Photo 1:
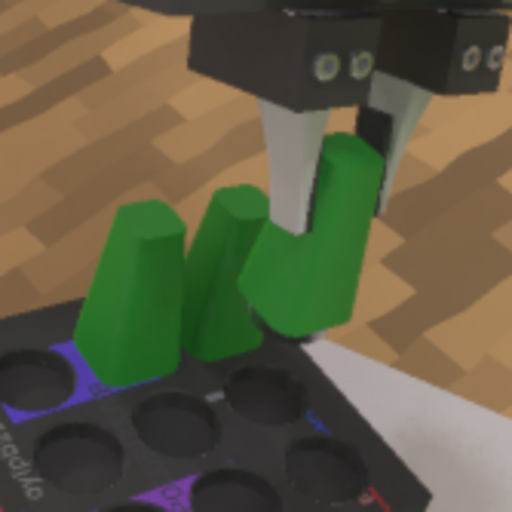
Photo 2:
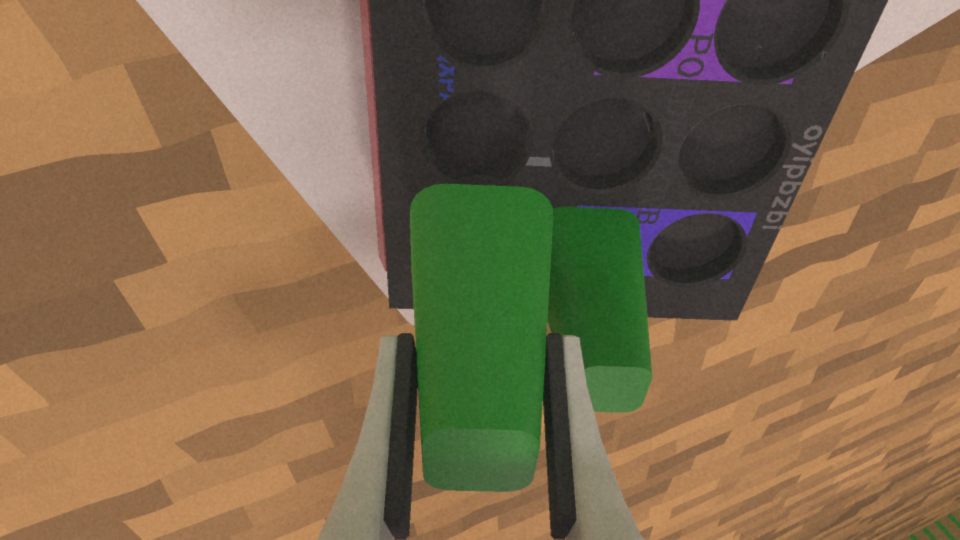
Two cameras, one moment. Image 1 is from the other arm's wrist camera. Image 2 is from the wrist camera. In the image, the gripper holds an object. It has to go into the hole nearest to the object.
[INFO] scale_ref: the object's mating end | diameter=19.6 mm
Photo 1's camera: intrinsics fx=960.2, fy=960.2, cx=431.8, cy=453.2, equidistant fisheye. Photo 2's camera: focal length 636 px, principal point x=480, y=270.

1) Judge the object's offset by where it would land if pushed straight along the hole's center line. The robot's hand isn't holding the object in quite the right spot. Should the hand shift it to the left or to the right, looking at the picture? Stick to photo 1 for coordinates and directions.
It should shift it to the right.
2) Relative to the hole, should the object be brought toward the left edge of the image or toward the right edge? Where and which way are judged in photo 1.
It should be brought toward the right edge.
